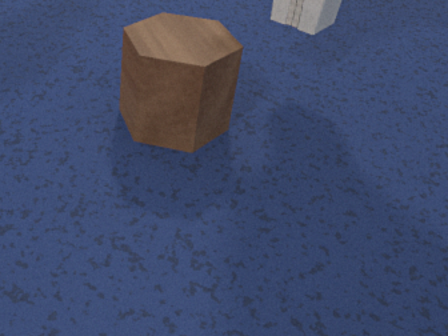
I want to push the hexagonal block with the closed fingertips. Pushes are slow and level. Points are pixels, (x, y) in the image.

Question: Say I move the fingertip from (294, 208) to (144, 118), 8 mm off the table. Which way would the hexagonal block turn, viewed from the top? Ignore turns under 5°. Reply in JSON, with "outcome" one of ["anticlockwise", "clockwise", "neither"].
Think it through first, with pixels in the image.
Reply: In the image, it goes mostly left.
The center of mass is at (177, 79). Projected to the push's height, it's at (174, 100).
The push's line passes below the center of mass.
Pushing left, below the center of mass, turns it clockwise.
Answer: {"outcome": "clockwise"}
